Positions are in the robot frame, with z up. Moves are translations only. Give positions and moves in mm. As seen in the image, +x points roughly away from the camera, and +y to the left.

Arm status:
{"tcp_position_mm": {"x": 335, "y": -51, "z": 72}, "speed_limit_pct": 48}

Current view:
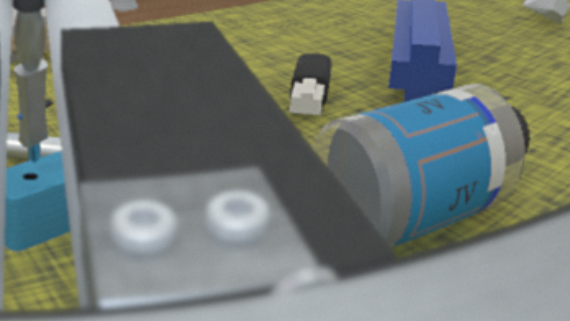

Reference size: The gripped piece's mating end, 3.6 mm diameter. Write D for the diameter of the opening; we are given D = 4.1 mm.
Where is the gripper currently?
{"x": 335, "y": -51, "z": 72}

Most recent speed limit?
48%

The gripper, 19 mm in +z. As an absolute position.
{"x": 335, "y": -51, "z": 91}
